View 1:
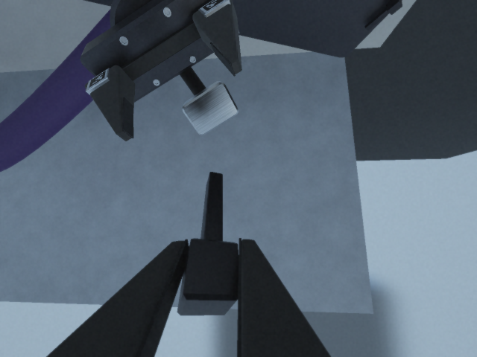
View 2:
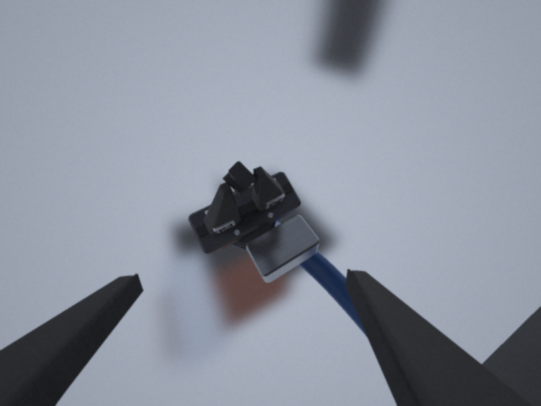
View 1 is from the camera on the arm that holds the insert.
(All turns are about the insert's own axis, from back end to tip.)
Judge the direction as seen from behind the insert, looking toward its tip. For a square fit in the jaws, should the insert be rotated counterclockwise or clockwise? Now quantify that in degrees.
Counterclockwise, 19.5°
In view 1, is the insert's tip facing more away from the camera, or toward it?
Away
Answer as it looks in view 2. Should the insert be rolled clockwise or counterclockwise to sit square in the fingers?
Clockwise
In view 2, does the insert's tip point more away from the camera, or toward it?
Toward
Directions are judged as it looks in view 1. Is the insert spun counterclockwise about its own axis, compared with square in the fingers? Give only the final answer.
No
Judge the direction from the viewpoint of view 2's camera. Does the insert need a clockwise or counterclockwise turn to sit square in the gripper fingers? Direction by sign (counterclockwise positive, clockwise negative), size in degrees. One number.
-19.5
